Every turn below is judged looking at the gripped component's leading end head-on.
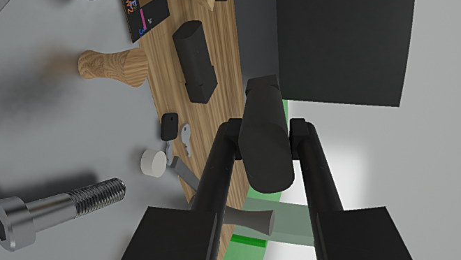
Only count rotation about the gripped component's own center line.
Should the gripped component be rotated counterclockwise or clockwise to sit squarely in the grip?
counterclockwise
